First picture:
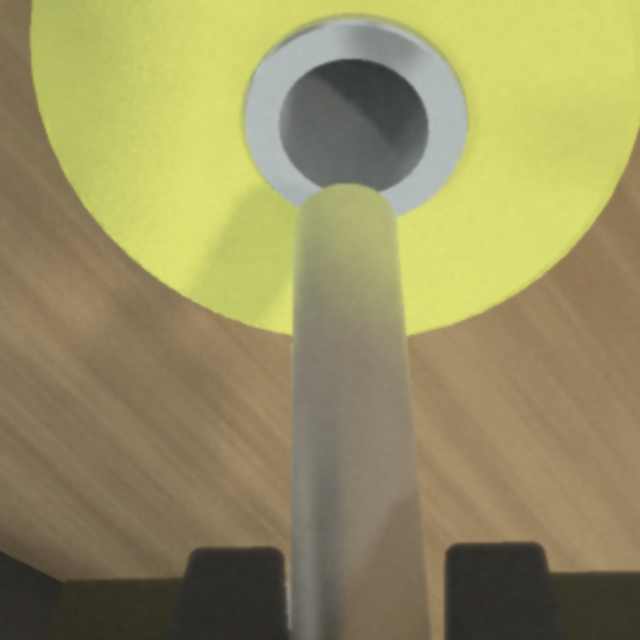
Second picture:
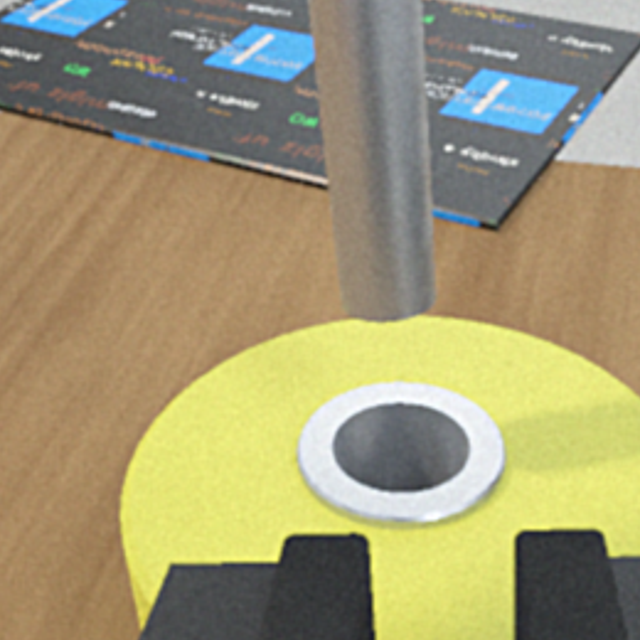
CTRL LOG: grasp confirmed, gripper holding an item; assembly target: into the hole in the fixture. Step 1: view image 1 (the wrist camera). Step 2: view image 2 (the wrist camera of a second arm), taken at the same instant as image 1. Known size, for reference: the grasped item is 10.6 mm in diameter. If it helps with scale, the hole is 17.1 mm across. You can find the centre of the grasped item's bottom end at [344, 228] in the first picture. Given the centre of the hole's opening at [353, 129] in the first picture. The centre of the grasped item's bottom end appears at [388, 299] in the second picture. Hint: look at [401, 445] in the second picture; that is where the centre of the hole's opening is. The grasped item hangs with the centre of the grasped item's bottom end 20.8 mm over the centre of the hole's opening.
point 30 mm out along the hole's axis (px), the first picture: [317, 290]
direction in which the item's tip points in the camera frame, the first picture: [0.04, -0.74, 0.67]
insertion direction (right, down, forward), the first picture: [0.18, -0.73, 0.66]
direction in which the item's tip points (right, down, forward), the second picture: [0.11, 0.79, 0.61]
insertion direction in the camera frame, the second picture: [0.03, 0.71, 0.70]
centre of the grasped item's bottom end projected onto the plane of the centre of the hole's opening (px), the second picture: [386, 443]
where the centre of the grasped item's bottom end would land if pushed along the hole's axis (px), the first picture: [367, 122]
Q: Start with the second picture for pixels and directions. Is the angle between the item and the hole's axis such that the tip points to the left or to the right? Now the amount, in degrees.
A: 5.0° right
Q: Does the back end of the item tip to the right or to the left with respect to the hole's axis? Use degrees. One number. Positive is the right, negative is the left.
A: -5.0
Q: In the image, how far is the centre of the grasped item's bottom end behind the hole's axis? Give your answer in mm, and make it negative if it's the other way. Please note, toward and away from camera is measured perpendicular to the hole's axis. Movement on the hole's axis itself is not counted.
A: 0.5
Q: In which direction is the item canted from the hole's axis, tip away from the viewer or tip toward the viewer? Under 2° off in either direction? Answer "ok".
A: toward
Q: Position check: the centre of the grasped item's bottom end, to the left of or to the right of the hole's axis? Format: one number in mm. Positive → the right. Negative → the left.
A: -1.8
